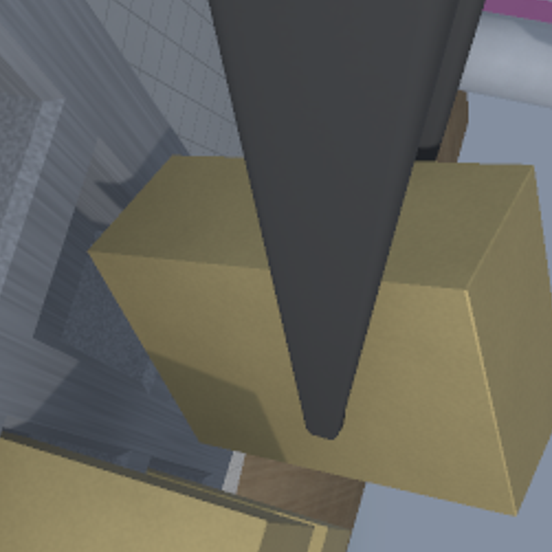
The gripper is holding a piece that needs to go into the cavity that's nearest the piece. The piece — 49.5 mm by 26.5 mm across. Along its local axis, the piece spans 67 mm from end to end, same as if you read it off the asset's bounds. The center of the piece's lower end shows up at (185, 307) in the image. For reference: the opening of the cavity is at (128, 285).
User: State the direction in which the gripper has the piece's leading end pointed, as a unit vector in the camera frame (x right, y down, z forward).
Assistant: [-0.84, -0.17, 0.52]

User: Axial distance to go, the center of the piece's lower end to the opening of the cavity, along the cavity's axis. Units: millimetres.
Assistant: 11.1 mm

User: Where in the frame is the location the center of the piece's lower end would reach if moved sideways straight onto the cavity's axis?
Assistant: (181, 299)

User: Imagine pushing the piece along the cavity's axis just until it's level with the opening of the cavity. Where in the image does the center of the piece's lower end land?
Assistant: (132, 293)

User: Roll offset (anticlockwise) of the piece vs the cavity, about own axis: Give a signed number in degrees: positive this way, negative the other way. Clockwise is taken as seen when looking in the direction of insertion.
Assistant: -29

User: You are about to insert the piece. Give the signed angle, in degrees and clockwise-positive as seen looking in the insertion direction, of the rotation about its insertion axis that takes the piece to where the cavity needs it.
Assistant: -29°

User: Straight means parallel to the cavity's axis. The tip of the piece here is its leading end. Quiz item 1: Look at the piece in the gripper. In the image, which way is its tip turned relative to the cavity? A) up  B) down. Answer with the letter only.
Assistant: B

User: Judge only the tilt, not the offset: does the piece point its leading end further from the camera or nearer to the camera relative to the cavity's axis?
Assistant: further

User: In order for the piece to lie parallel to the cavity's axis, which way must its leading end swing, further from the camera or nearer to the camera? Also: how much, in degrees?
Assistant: nearer, 20 degrees

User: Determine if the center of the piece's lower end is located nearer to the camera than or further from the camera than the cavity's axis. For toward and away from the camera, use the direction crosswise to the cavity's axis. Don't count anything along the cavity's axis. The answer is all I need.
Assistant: further

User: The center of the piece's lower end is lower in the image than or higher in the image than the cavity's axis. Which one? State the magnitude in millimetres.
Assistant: lower, 1.3 mm

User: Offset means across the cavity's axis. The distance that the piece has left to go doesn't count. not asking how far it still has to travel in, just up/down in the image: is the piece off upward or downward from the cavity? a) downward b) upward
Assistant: a
